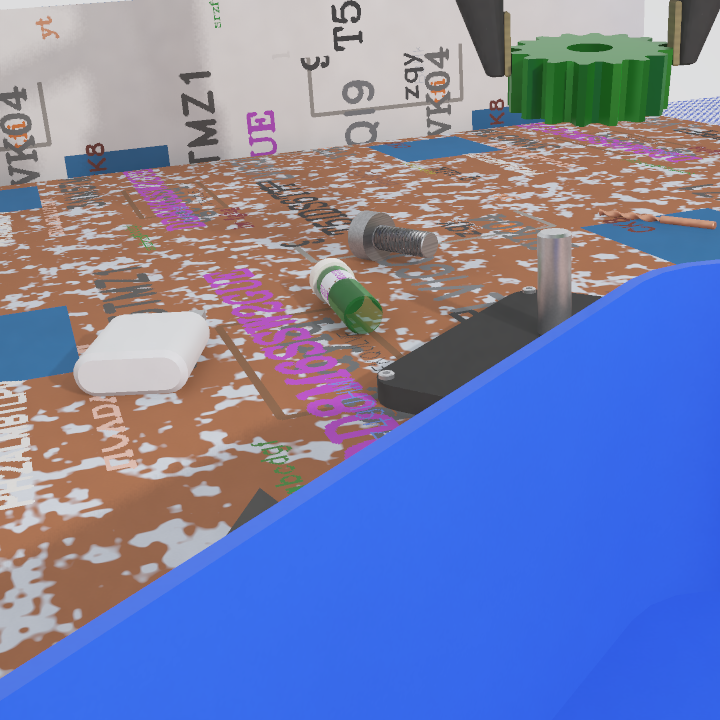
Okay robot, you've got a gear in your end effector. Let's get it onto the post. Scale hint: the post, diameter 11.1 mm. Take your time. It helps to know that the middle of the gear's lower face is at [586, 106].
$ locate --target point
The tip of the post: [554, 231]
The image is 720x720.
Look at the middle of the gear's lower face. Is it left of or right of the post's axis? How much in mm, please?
10 mm right

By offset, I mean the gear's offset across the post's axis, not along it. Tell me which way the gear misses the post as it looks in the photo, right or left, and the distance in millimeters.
Right, 10 millimeters

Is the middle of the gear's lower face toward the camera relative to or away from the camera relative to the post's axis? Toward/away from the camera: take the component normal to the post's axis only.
Away

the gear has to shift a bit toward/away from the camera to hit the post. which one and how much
toward, 8 mm

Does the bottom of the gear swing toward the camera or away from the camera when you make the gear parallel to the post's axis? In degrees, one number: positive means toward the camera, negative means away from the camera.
6.7

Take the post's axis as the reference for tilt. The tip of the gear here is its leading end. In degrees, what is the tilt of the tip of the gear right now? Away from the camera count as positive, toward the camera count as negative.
+6.7°

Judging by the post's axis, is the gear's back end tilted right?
Yes

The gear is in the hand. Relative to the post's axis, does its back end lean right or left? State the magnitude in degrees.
2.7° right
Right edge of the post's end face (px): [568, 231]
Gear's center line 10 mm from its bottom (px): [588, 74]
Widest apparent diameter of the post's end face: 29 px
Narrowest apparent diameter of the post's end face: 7 px
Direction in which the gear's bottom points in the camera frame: [0.04, 0.89, 0.46]
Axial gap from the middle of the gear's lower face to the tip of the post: 38 mm
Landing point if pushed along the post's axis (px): [584, 225]
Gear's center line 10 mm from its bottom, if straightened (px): [586, 73]
